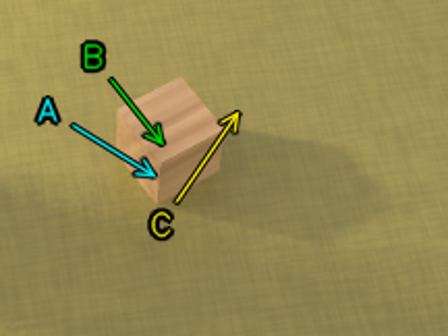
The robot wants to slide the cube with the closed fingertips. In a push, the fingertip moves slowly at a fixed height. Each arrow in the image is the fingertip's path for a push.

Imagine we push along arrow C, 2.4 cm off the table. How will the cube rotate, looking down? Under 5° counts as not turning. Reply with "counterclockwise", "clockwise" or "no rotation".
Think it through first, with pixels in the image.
The push goes from (176, 201) to (237, 113).
In the image, it goes mostly up.
The center of mass is at (168, 140). Projected to the push's height, it's at (169, 129).
The push's line passes right of the center of mass.
Pushing up, right of the center of mass, turns it counterclockwise.
Answer: counterclockwise
